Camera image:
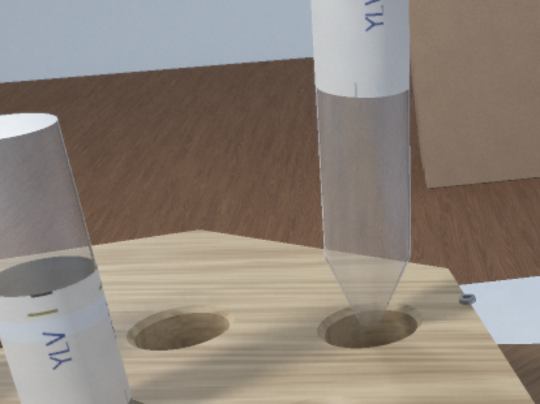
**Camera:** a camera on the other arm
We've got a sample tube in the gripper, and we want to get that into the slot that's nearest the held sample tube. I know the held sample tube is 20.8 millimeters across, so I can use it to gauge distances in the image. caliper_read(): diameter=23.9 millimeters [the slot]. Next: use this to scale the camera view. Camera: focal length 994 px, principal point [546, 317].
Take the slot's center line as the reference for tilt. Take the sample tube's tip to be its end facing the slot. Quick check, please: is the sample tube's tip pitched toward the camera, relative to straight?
No

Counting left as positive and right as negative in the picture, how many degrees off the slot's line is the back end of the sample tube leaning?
-5.5°

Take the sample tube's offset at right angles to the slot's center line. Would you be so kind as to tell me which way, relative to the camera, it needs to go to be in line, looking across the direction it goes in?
Away from the camera

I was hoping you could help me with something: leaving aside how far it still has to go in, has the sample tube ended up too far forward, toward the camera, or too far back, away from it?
forward

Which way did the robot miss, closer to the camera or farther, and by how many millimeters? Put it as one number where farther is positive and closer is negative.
-3.7 mm
